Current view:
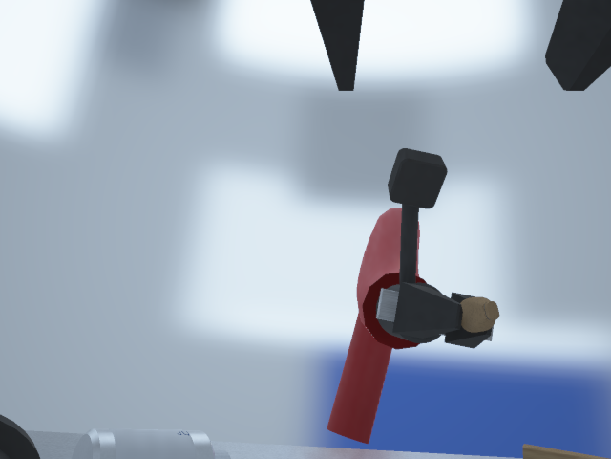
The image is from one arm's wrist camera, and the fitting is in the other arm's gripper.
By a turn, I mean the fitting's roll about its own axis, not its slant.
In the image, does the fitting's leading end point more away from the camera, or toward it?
Toward
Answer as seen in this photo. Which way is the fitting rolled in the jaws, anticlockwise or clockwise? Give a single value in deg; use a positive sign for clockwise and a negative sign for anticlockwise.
-19
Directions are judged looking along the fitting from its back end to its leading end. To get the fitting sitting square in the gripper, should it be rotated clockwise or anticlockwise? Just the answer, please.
Anticlockwise
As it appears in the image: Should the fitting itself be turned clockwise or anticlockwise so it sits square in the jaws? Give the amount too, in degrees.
Clockwise, 19°
